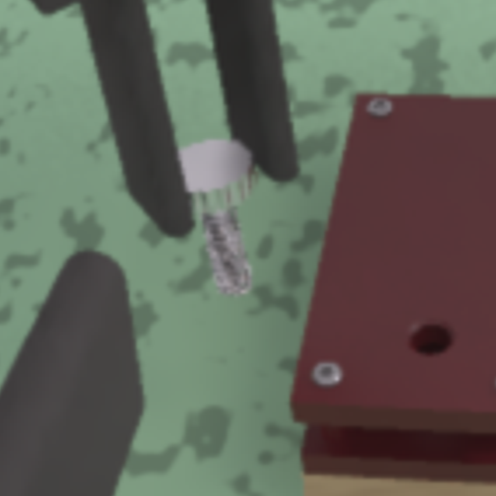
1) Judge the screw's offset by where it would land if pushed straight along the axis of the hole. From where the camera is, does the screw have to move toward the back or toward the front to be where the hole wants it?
front

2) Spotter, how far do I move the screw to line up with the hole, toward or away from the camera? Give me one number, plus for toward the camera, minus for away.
+10 mm

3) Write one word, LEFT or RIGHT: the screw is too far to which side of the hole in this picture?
LEFT

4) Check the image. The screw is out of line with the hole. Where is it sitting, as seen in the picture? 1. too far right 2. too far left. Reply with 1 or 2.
2

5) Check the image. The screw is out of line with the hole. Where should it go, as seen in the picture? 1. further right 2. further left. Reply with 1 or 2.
1

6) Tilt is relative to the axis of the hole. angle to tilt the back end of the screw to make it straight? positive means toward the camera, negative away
+7°

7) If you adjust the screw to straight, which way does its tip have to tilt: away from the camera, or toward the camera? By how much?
Away from the camera, 7 degrees
